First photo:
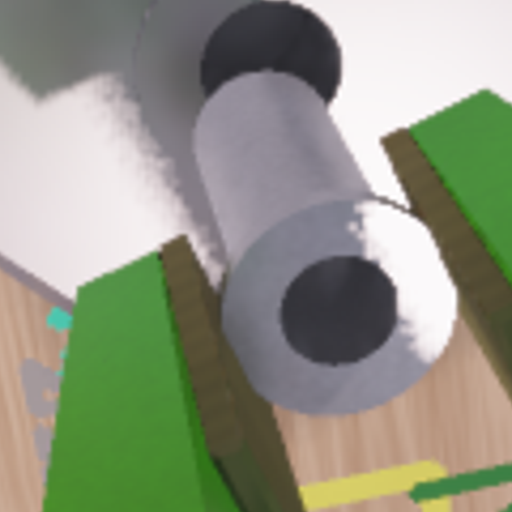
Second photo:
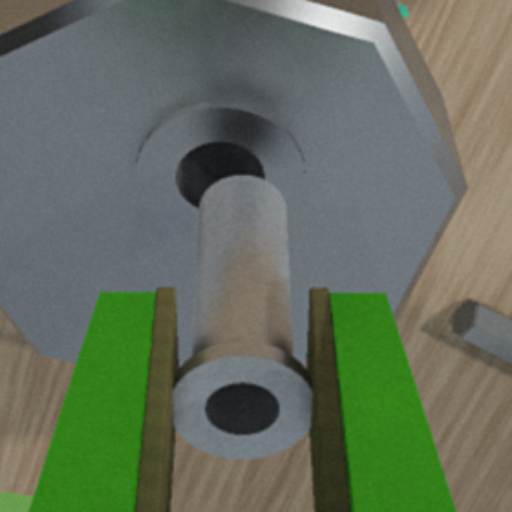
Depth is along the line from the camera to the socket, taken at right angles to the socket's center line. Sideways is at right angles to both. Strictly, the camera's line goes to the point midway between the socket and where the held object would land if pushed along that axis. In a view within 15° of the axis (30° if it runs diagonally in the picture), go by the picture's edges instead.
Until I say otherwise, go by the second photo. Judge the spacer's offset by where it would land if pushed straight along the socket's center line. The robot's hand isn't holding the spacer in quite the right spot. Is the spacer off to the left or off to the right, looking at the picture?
It's off to the right.
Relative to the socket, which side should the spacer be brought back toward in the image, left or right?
Left
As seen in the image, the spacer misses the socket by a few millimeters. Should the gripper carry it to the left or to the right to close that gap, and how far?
To the left, 3.0 mm
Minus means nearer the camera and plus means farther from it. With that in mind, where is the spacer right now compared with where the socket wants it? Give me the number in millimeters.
-1.8 mm
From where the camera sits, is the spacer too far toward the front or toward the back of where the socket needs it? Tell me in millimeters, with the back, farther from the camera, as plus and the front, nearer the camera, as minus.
-1.8 mm
